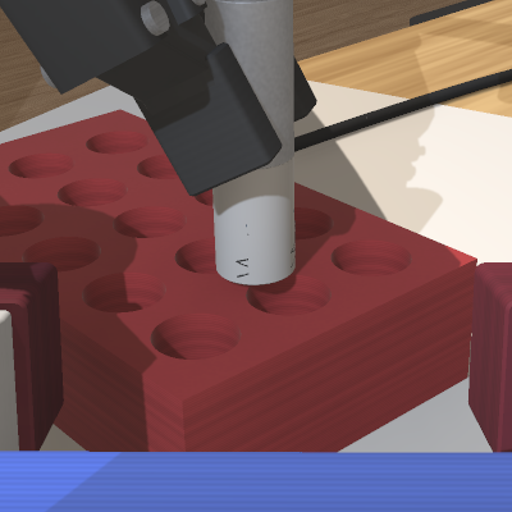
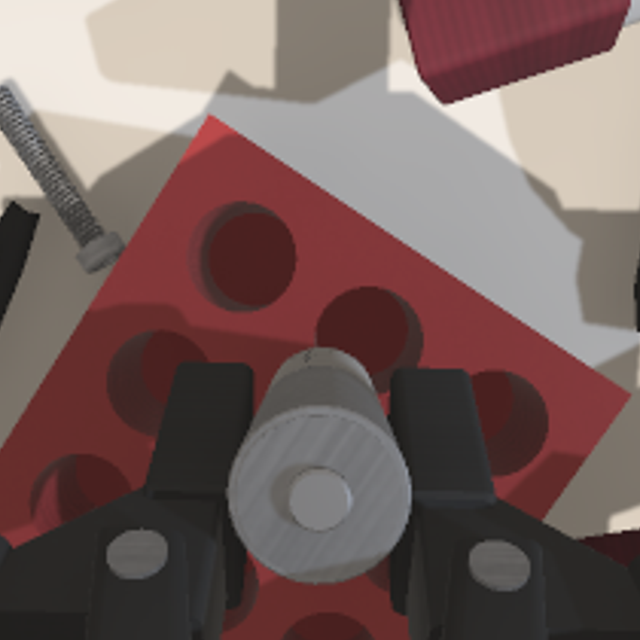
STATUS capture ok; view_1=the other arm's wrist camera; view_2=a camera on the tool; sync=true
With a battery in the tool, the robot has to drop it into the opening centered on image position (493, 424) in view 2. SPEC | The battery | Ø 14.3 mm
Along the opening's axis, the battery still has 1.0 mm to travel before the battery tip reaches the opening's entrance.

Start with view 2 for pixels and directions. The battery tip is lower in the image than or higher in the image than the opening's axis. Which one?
Higher

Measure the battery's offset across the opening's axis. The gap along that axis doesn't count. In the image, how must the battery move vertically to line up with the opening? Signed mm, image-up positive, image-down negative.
-3.5 mm

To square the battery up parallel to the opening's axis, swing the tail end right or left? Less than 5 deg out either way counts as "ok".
ok
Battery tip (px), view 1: x=255, y=267
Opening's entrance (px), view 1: x=195, y=335
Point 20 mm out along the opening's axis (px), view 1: x=189, y=225
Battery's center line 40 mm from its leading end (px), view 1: x=249, y=51
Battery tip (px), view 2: x=321, y=399
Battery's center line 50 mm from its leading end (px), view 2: x=319, y=497
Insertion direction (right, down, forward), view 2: [0.02, -0.11, 0.99]
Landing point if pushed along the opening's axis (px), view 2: x=321, y=398
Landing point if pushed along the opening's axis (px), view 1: x=255, y=273
